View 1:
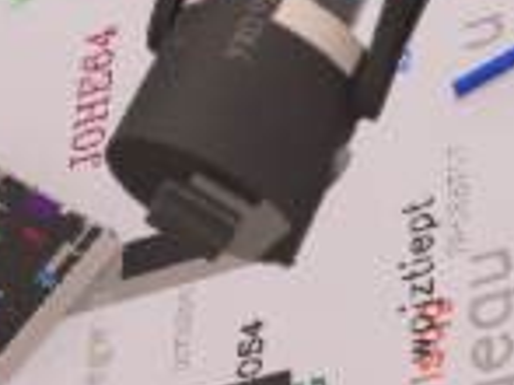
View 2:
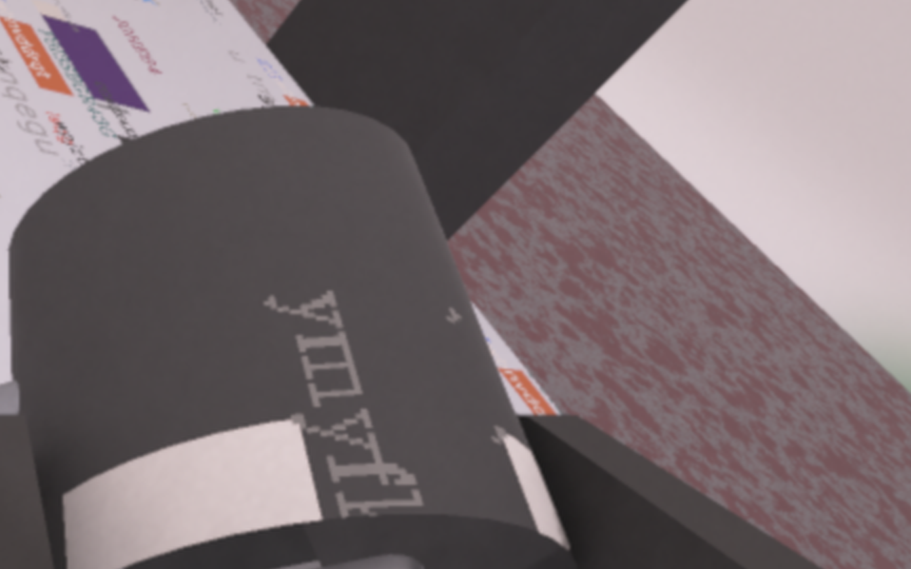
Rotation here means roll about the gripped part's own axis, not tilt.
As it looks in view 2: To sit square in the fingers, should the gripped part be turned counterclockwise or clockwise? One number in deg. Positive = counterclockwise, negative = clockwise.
-25
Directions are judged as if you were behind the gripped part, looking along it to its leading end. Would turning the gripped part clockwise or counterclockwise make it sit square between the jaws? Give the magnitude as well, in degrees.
Clockwise, 25°
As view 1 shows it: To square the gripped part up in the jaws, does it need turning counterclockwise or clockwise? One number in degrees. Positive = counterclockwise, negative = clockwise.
25
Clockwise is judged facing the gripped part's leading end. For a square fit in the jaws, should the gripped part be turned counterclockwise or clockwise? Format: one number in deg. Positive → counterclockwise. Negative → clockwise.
25
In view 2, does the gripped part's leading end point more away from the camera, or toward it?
Away
